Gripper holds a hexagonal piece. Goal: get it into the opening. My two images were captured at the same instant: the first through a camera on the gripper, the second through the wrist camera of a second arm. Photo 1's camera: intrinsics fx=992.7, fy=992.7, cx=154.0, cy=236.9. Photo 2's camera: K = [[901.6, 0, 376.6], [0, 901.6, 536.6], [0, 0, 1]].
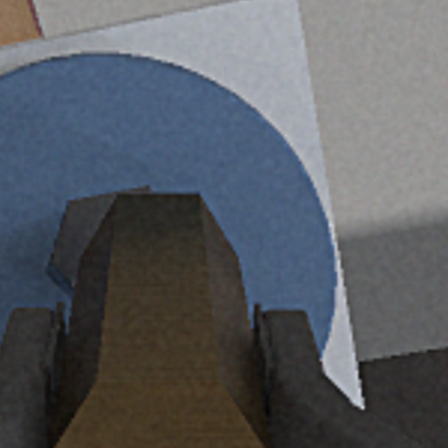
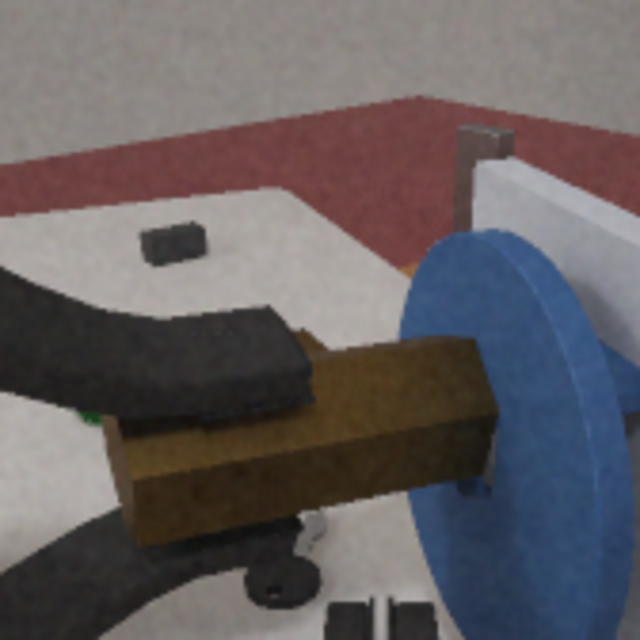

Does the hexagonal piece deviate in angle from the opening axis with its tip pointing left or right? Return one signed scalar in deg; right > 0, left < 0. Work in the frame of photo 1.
-3.5
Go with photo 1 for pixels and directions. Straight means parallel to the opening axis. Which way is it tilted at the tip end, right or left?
left
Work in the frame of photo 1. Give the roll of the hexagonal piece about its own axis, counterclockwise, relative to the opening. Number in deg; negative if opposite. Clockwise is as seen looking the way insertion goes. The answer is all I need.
-11.4
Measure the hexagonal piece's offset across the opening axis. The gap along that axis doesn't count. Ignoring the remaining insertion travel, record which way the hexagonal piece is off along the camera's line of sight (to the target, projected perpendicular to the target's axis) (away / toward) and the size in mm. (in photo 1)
Toward, 2.0 mm
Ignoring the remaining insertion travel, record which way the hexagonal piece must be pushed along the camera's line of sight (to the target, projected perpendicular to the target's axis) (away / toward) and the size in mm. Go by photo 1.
Away, 2.0 mm
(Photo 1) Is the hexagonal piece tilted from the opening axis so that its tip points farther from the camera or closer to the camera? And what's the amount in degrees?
Closer, 3.3°
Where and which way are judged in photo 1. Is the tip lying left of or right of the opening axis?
Right
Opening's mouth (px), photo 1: [123, 259]
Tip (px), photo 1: [159, 257]
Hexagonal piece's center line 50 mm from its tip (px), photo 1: [159, 426]
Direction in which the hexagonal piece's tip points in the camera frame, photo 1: [0.00, -0.39, 0.92]
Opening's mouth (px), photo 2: [464, 432]
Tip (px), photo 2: [459, 403]
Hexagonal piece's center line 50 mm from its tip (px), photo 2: [173, 454]
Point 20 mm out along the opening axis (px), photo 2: [358, 451]
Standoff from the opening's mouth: 1.5 mm
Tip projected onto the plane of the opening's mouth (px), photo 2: [467, 402]
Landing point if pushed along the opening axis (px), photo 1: [159, 254]
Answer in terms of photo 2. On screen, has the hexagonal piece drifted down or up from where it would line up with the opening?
Up
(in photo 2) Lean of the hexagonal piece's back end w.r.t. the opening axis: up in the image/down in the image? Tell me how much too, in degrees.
Down, 0.5°
